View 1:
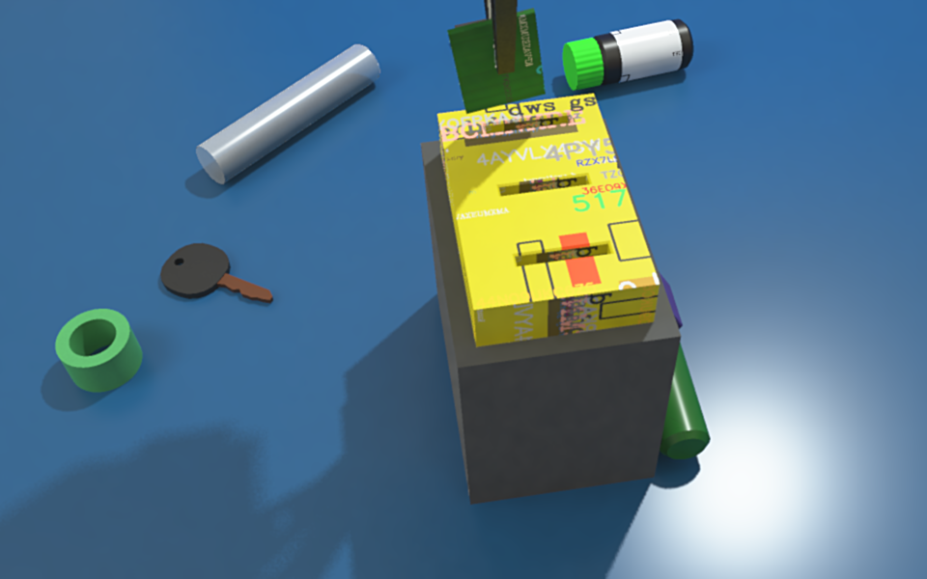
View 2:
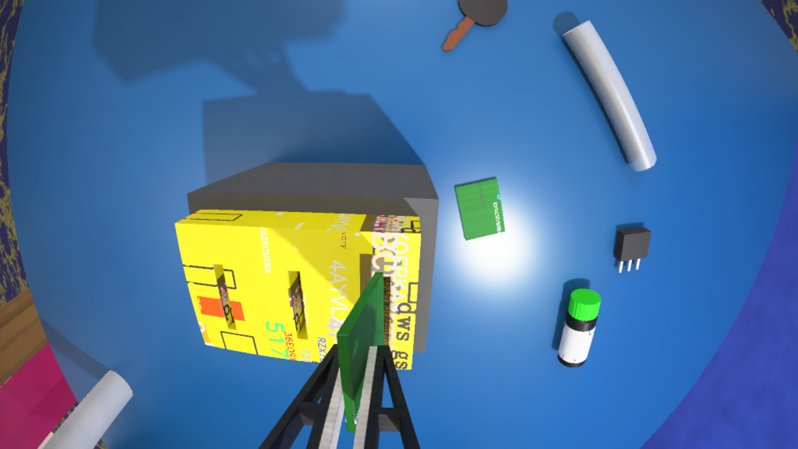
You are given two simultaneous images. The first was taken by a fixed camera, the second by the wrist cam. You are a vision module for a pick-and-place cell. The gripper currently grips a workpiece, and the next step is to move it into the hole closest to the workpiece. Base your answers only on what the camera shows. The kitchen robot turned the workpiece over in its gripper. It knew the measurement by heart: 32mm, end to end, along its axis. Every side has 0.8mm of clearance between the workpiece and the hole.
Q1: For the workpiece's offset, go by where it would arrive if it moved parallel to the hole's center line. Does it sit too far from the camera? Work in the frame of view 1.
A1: No.
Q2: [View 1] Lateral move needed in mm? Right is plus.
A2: 6.5 mm
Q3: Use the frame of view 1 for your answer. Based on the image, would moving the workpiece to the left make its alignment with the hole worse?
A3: Yes
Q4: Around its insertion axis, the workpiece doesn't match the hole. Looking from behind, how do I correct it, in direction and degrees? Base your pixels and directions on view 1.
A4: Clockwise by 2°
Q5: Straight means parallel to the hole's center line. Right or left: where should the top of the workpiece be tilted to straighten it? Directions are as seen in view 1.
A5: right
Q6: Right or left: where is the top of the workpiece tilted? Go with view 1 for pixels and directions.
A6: left
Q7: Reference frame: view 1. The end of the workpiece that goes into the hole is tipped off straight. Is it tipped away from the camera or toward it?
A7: away
